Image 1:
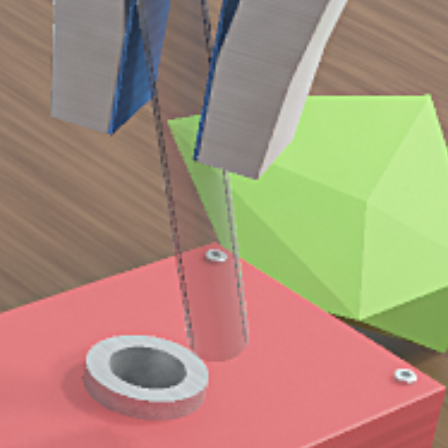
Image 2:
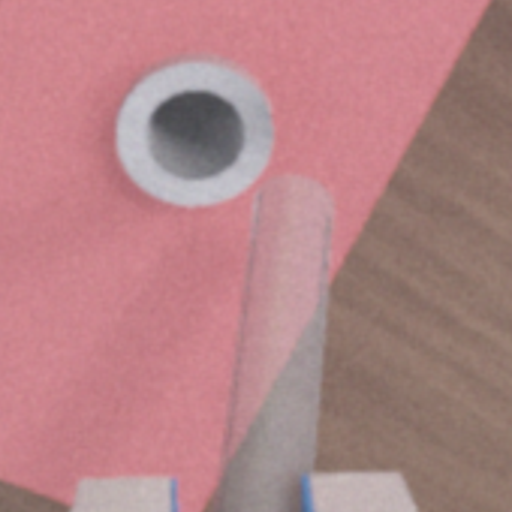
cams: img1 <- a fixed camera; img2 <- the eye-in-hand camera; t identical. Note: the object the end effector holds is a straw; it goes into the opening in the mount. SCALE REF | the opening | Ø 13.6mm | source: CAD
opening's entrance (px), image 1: (147, 367)
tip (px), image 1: (218, 339)
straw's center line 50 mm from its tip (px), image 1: (187, 113)
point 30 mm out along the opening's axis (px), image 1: (175, 215)
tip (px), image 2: (294, 202)
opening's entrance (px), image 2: (195, 135)
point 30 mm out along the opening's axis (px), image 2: (201, 245)
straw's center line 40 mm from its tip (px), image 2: (265, 471)
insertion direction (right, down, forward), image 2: [-0.01, -0.35, 0.94]
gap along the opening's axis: 12.1 mm
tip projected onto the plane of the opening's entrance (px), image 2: (286, 160)
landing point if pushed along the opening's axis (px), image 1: (207, 400)
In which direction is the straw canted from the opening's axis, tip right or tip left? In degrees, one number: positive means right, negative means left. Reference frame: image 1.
13
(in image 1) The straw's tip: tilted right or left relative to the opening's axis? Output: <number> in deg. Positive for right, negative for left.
13
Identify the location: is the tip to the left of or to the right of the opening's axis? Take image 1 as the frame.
right
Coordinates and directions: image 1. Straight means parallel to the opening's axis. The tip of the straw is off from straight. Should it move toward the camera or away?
toward
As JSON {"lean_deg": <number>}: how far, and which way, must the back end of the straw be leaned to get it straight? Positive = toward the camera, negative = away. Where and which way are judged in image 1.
{"lean_deg": -17}
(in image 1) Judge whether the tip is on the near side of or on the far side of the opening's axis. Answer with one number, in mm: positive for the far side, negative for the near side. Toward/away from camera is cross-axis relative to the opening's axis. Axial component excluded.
-7.1
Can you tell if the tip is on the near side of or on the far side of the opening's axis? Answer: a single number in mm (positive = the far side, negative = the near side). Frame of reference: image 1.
-7.1
